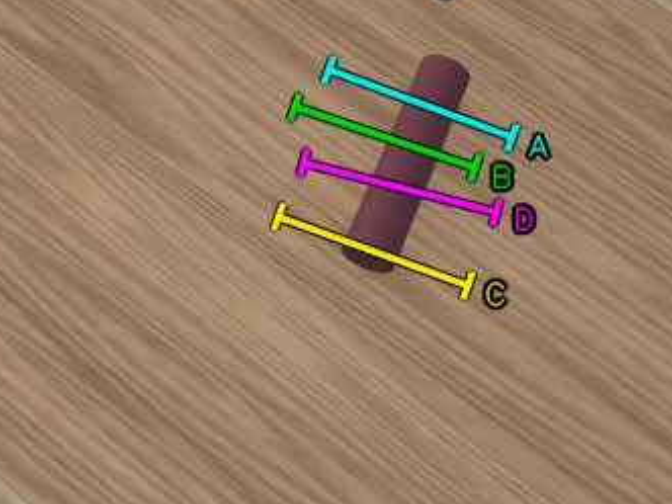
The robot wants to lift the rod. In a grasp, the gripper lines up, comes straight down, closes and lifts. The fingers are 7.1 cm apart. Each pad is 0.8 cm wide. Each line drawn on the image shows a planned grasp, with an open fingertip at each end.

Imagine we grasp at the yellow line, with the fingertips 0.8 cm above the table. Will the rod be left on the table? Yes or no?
No
